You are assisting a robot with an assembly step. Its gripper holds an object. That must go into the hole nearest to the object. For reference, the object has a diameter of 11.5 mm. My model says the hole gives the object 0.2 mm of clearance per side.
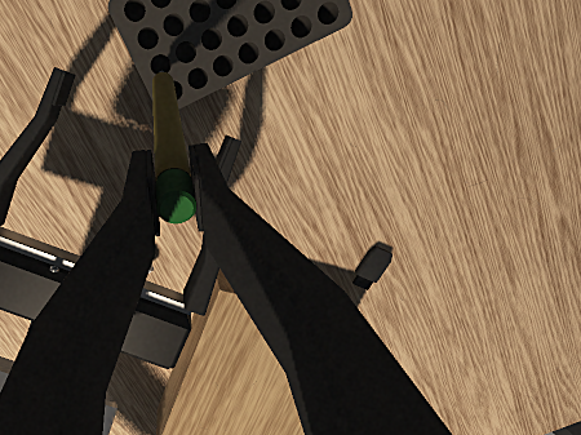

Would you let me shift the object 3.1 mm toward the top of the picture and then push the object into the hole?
No. Tilt the object's tail end 13.2° toward the top of the picture, pivoting on its leading end. Then make that move, and slide it straight in.
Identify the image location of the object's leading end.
(161,70)
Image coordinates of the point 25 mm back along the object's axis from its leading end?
(163,83)
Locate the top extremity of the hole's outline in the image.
(160,54)
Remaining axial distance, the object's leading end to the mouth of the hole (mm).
Unclear from nearly end-on: roughly 0 to 19 mm. A side view would help.
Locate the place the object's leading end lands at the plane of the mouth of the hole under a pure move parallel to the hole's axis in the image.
(161,70)
